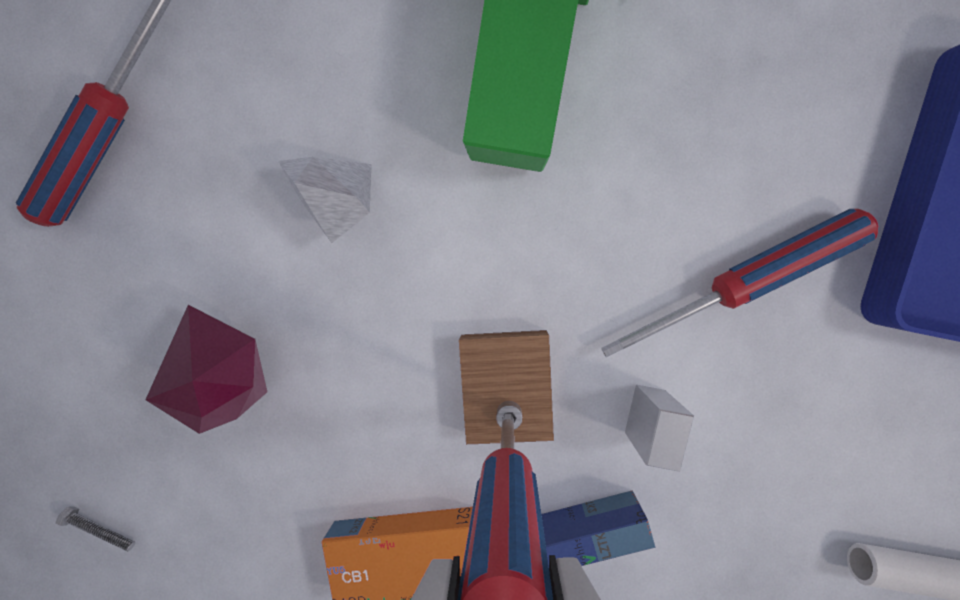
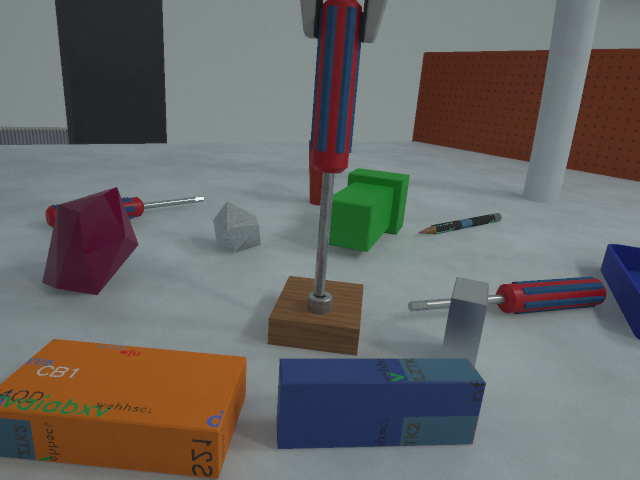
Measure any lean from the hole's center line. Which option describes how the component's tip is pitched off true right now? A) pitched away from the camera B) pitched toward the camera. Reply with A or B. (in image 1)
A
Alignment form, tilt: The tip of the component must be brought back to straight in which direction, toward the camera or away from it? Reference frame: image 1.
The tip must be brought back 5° toward the camera.
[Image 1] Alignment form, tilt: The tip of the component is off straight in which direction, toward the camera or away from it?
The tip is off straight by 5° away from the camera.
